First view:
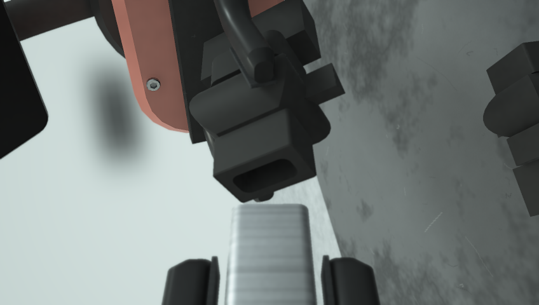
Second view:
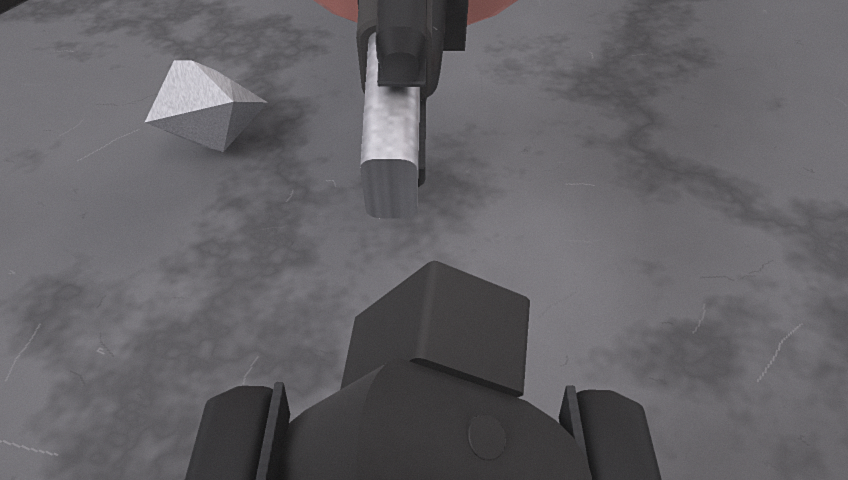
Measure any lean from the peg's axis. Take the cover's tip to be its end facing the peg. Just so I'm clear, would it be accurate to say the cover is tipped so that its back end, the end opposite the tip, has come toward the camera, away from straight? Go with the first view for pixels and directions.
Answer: Yes
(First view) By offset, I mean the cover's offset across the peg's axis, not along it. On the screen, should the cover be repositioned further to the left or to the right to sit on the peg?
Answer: It should be repositioned further to the right.
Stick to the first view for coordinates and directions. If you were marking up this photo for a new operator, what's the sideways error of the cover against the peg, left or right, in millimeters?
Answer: Left, 1 mm
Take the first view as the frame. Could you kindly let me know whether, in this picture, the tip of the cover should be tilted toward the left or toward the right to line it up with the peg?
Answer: The tip should be tilted toward the left.
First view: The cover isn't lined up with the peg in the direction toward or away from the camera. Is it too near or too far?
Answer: Too far
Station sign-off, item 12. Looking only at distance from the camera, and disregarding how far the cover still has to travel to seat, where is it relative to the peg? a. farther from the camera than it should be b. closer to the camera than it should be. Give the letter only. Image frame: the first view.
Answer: a
